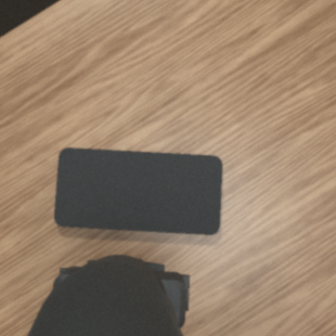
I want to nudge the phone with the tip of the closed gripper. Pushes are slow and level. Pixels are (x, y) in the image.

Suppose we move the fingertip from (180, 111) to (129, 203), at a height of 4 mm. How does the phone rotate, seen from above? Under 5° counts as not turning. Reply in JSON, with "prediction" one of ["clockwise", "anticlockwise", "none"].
{"prediction": "none"}

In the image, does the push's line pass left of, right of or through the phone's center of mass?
Through it
